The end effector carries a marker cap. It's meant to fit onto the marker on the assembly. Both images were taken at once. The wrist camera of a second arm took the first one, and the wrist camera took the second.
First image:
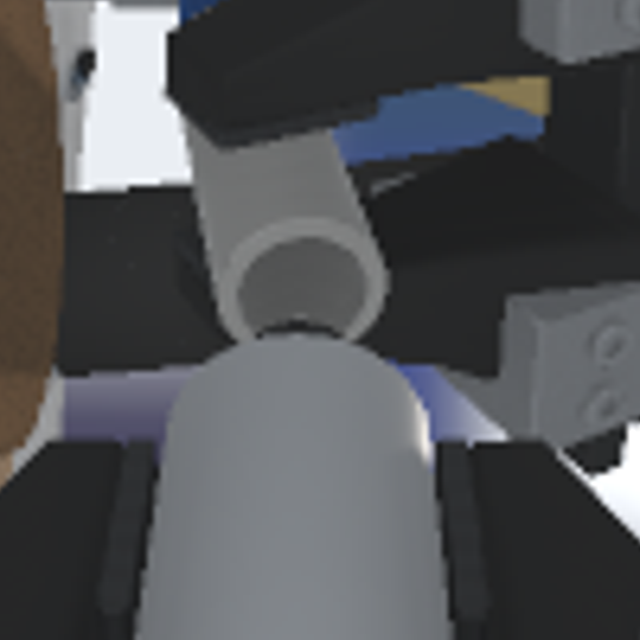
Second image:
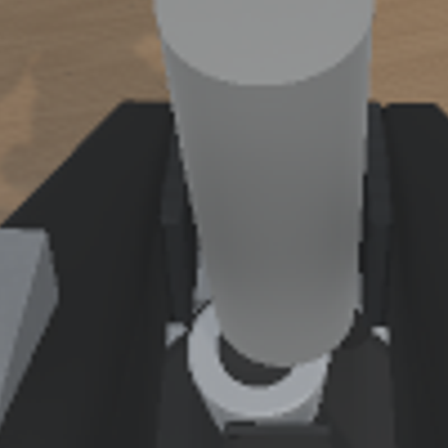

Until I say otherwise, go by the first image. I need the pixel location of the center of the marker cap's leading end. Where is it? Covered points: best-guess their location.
(303, 293)
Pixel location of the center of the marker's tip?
(300, 333)
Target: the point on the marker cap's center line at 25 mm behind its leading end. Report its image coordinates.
(263, 159)
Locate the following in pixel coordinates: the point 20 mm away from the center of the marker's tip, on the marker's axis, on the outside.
(303, 212)
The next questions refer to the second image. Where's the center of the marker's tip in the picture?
(255, 327)
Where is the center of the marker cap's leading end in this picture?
(284, 305)
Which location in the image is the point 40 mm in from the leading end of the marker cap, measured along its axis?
(269, 87)
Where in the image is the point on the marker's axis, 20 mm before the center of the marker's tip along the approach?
(251, 283)
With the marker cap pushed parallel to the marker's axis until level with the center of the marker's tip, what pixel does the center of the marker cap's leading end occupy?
(284, 328)
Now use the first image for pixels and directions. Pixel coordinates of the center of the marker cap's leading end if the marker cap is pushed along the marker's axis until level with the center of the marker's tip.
(301, 369)
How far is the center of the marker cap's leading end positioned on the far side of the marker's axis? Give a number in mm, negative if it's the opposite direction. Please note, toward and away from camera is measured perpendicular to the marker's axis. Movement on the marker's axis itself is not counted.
3.3
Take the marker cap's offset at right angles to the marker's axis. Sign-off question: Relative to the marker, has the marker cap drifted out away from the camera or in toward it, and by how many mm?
Out away from the camera, 3.3 mm
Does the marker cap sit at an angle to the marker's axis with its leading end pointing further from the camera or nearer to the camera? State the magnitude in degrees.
Further, 2°
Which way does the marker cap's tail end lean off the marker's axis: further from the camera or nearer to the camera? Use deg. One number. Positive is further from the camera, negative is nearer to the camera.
-2
